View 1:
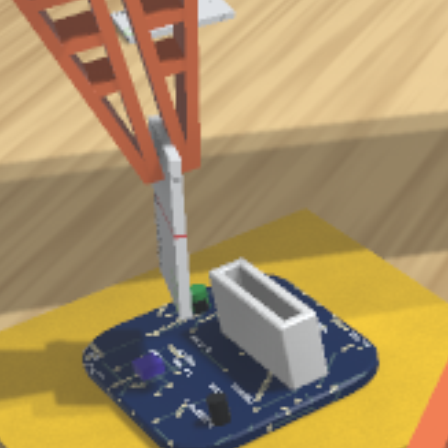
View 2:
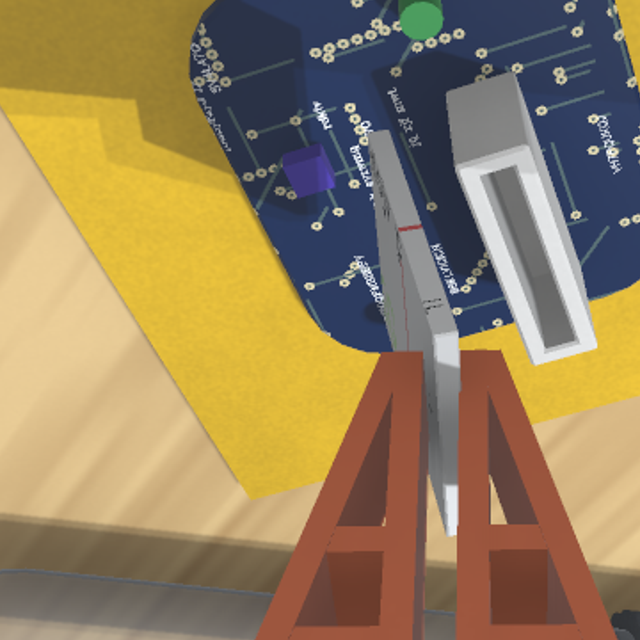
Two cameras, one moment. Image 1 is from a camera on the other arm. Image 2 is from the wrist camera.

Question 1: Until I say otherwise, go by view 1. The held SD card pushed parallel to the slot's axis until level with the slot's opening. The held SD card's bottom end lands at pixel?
[176, 296]
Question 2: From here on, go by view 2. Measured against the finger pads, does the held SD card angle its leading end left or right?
Left
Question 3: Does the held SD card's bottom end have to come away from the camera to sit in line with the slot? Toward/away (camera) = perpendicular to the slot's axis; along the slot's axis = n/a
Yes
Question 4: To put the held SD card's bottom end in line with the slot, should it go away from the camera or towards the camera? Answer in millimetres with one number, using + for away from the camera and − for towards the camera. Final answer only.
7.6
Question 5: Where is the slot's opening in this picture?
[530, 264]
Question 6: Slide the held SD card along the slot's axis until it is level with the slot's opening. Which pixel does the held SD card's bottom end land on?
[386, 225]
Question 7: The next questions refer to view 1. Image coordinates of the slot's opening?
[260, 291]
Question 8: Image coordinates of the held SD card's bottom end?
[175, 292]
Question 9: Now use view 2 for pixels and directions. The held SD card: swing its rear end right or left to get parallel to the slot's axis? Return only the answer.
Left
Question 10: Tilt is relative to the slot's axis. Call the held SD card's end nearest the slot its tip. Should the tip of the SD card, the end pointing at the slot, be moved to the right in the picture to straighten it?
Yes
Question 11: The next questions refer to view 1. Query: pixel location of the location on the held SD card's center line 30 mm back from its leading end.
[164, 146]
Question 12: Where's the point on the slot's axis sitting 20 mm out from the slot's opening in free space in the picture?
[240, 199]
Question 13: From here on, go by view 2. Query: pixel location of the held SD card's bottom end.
[386, 230]
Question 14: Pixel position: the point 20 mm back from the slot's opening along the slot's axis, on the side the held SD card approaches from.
[553, 397]
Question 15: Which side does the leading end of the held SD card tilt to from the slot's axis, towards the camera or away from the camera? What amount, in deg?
Away, 2.0 degrees
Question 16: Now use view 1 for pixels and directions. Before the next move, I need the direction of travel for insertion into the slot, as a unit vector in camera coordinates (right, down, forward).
[0.09, 0.88, 0.46]
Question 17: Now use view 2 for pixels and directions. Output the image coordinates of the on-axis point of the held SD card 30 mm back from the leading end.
[447, 425]
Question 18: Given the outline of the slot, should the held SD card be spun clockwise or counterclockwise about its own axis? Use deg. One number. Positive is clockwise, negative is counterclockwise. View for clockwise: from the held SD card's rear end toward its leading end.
-15.4
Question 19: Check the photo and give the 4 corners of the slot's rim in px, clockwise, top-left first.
[479, 178], [513, 167], [576, 342], [545, 351]
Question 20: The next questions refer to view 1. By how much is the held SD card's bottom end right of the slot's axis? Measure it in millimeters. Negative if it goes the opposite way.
-15.4
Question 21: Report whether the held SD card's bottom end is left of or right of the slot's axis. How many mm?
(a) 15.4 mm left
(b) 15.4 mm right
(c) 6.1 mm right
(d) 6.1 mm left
a
